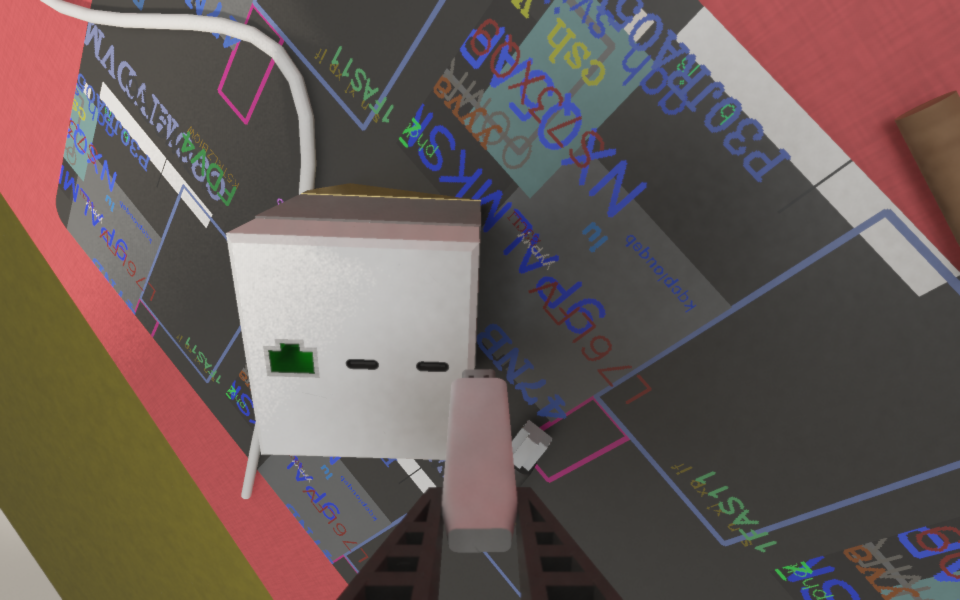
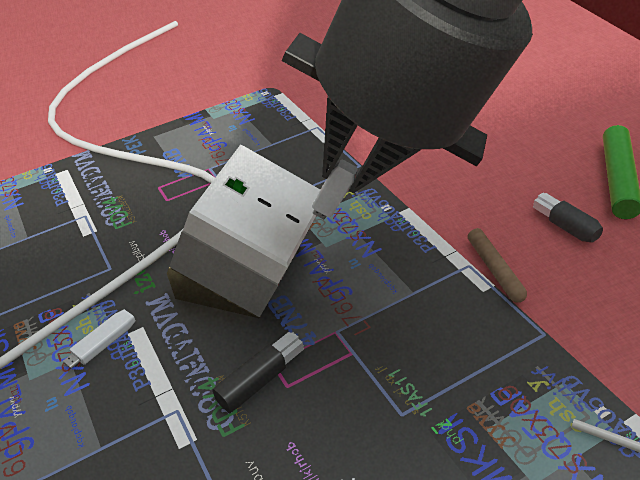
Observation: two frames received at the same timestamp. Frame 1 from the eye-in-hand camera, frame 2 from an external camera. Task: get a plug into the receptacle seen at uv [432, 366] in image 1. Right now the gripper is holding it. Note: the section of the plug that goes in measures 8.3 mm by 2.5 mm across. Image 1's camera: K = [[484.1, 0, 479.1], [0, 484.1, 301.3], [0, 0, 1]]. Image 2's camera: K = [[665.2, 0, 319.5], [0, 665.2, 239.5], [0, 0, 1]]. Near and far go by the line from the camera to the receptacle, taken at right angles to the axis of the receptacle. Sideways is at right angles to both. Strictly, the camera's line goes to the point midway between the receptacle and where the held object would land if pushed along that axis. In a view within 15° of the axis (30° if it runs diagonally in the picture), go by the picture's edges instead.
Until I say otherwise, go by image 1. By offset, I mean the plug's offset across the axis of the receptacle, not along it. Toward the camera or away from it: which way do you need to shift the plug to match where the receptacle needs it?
Away

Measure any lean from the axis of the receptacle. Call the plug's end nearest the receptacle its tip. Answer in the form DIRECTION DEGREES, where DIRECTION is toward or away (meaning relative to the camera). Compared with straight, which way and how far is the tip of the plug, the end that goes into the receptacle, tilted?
toward 5.1

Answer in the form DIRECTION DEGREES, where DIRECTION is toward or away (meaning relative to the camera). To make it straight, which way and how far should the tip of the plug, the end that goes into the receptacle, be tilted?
away 5.1

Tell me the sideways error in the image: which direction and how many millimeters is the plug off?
Right, 12 mm
